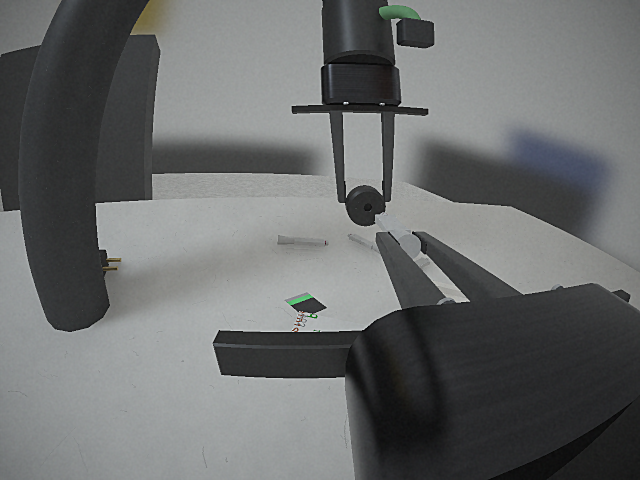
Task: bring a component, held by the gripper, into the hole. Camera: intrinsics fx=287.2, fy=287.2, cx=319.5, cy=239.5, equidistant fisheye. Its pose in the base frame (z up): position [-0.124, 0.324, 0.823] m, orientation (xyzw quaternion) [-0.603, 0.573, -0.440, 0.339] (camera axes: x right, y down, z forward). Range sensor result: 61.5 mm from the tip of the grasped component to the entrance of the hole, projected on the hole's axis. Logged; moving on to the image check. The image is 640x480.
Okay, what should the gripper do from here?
Swing the component's rear end 4.5° right and 7.1° down in the image, pivoting on its leading end. Move the component 1.9 mm right and 12.9 mm down in the image. Then slide it straight in.

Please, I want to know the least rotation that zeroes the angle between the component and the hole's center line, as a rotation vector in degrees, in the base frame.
[0, -6, 6]

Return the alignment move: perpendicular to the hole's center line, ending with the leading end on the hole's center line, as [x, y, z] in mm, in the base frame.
[0.2, -3.7, -12.5]

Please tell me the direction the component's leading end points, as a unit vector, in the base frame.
[0.99, -0.10, -0.10]

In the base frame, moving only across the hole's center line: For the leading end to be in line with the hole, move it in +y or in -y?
-y

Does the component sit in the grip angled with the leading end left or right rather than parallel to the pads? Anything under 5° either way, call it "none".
none

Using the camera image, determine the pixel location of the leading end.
(383, 216)

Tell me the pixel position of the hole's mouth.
(368, 207)

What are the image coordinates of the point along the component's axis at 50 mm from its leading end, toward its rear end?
(399, 236)

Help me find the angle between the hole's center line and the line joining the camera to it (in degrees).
21.1°

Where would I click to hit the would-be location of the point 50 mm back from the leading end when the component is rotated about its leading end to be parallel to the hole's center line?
(405, 246)

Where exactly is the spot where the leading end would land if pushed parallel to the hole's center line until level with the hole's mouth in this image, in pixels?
(366, 194)
